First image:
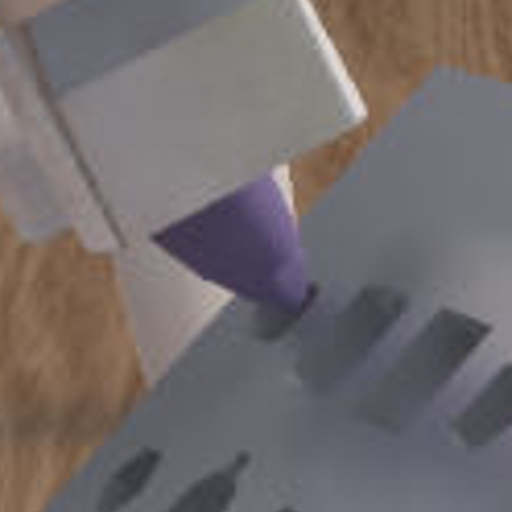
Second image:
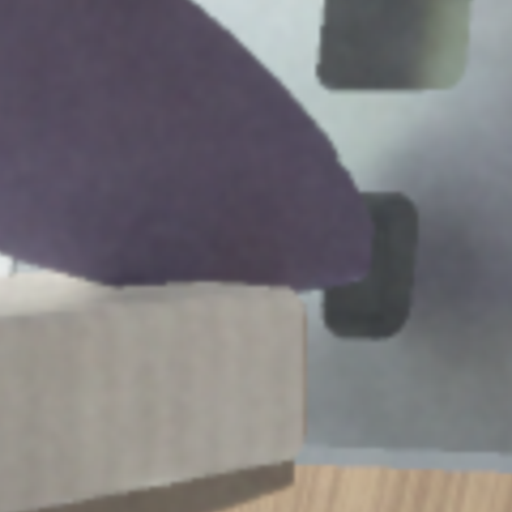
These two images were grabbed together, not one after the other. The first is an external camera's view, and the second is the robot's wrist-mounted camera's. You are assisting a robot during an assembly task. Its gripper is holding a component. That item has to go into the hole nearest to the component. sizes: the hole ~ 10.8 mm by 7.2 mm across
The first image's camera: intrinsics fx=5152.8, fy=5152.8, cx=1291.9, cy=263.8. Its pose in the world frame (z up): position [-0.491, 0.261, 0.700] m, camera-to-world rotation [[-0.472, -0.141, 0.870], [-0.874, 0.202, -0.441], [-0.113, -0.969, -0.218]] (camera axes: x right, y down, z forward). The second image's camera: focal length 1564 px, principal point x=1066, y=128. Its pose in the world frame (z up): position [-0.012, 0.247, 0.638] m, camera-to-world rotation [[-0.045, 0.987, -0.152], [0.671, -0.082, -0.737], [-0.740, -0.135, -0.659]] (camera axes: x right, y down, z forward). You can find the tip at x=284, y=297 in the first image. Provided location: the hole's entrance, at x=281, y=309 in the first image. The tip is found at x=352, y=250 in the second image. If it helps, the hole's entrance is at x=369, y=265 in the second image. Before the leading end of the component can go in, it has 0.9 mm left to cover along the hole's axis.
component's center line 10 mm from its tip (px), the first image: x=228, y=228
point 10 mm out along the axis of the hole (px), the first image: x=207, y=241
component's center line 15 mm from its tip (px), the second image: x=199, y=167
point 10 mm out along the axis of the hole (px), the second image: x=277, y=251
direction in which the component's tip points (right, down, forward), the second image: [0.25, 0.42, 0.87]
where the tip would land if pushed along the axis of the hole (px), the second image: x=359, y=251
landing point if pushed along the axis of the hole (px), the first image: x=291, y=303
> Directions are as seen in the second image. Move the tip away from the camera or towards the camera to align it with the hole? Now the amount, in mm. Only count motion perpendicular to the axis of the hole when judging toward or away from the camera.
1.1 mm towards
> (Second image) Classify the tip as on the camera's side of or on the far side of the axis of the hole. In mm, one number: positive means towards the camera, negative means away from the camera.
-1.1
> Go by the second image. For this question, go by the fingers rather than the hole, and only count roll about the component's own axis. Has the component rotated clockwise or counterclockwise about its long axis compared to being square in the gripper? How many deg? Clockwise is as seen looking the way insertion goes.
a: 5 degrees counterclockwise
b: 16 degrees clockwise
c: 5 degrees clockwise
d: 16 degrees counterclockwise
d
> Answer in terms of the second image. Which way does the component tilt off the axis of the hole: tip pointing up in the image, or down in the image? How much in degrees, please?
14 degrees down
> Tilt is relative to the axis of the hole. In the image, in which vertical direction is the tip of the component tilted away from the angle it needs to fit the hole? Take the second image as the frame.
Down
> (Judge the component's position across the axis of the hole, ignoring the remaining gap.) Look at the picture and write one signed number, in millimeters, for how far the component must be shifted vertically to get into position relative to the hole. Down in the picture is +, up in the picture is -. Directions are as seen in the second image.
+0.9 mm
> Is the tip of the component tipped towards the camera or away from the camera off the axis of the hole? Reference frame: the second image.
towards
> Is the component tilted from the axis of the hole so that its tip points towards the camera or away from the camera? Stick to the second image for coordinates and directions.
towards
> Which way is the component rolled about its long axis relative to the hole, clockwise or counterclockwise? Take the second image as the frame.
counterclockwise
